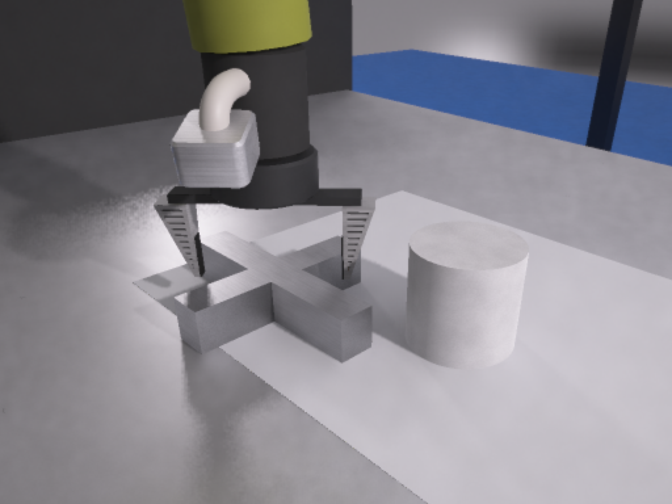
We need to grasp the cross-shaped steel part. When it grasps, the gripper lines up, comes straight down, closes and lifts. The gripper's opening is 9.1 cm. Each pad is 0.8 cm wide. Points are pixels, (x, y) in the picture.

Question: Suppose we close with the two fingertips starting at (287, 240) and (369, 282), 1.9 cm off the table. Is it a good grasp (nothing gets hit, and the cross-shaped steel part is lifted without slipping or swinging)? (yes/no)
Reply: no
